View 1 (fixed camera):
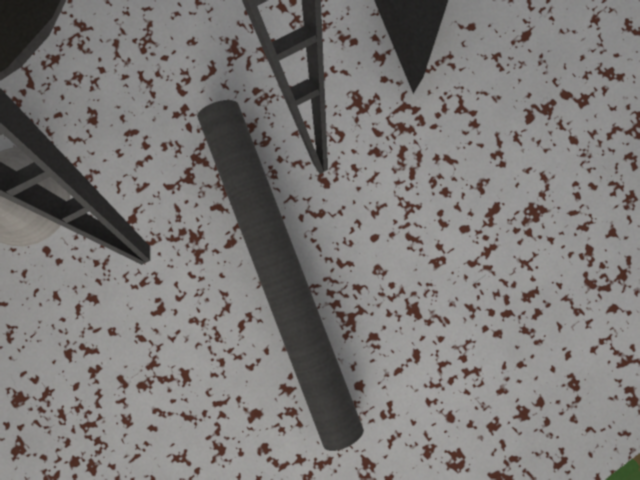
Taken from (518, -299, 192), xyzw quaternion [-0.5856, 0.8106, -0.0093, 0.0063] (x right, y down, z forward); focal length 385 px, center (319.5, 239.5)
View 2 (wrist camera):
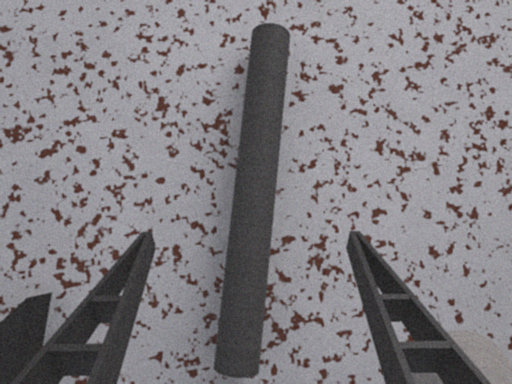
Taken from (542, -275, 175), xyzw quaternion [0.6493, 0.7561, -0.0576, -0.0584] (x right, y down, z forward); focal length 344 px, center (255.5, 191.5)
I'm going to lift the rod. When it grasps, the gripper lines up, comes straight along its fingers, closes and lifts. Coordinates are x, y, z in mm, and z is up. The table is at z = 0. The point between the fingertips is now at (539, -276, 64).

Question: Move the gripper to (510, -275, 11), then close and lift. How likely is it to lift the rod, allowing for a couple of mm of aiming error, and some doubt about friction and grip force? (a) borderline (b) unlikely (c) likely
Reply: c

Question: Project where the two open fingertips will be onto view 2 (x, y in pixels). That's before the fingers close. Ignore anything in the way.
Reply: (197, 183) and (325, 182)

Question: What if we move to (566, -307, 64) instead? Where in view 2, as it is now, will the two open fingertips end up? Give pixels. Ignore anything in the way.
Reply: (36, 311) and (238, 310)

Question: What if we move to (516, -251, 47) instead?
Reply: (243, 191) and (407, 191)

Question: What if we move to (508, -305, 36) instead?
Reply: (117, 157) and (267, 157)

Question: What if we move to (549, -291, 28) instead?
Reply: (136, 261) and (284, 260)

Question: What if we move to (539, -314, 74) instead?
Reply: (14, 219) and (227, 218)

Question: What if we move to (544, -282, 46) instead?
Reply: (148, 252) and (316, 251)

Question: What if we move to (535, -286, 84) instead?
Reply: (95, 217) and (331, 217)
